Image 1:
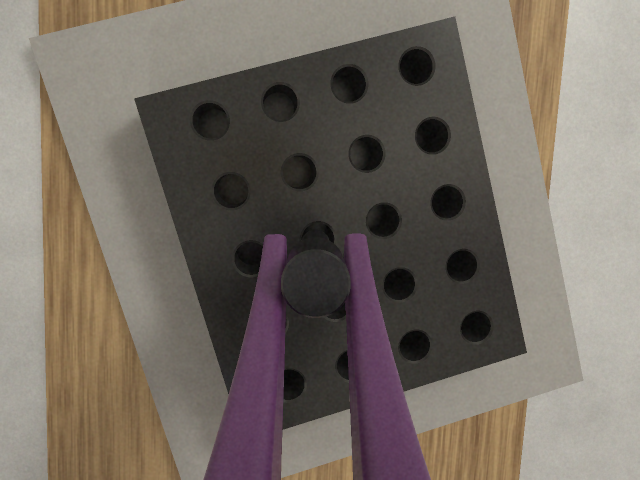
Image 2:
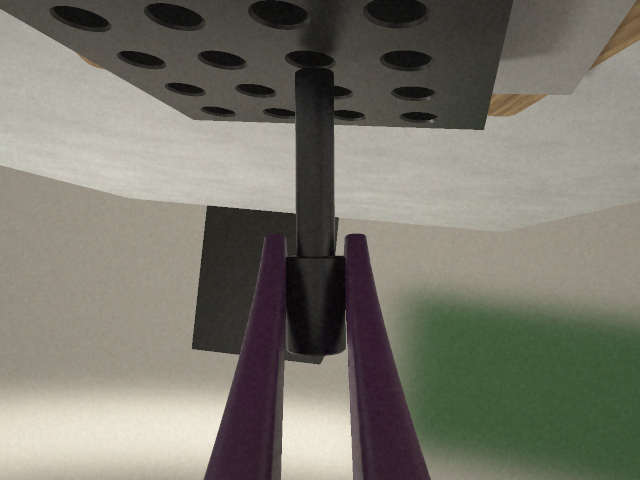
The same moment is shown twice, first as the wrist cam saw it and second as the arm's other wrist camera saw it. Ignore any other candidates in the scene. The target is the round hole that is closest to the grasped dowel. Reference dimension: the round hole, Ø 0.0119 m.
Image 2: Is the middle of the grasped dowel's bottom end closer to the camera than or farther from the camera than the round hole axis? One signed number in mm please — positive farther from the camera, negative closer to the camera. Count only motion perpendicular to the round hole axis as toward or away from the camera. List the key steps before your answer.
Tip at (314, 73), round hole at (310, 61)
Gap along the axis ≈ 3.6 mm
Pushed straight in, it lands at (315, 60)
Its miss has a component of 1.4 px closer to the camera
Scale that way ≈ 1.44 px/mm
Offset = 1.4 / 1.44 = 1.0 mm
Answer: -1.0

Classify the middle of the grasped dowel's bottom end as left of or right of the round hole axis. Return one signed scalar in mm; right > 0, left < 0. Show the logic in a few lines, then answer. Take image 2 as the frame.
Tip at (314, 73), round hole at (310, 61)
Gap along the axis ≈ 3.6 mm
Pushed straight in, it lands at (315, 60)
Its miss has a component of 5.2 px right
Scale that way ≈ 3.87 px/mm
Offset = 5.2 / 3.87 = 1.3 mm
Answer: 1.3

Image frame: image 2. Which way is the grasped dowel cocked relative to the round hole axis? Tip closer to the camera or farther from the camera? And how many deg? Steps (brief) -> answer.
If it were straight, the grasped dowel would be seen about 71° from end-on
It's seen about 72° from end-on
Its back end leans 72 - 71 = 1° farther from the camera, so its tip points closer to the camera
Answer: 1 degree closer

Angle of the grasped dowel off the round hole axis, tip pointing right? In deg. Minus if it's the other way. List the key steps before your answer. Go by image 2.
Tip at (314, 73)
50 mm back along its center line: (315, 267)
If it were straight, that would be at (294, 267)
The difference has a component of 20.8 px right
At about 3.91 px/mm, that's 20.8 / 3.91 = 5.3 mm
Its back end leans asin(5.3 / 50) = 6° that way, so its tip points left
Answer: -6

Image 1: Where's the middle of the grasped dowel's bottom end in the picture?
(315, 243)

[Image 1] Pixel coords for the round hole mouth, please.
(318, 239)

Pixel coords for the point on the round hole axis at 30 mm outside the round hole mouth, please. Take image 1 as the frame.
(329, 253)

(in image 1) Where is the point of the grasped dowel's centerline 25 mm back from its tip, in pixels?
(315, 253)

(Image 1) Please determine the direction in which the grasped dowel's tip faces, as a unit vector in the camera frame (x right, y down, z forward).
[-0.01, -0.11, 0.99]

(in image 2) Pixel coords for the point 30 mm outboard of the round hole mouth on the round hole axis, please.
(298, 175)

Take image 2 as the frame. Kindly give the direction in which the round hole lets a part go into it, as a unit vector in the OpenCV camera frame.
[0.10, -0.99, 0.03]

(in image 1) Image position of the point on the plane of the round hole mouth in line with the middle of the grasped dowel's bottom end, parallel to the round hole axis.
(314, 242)
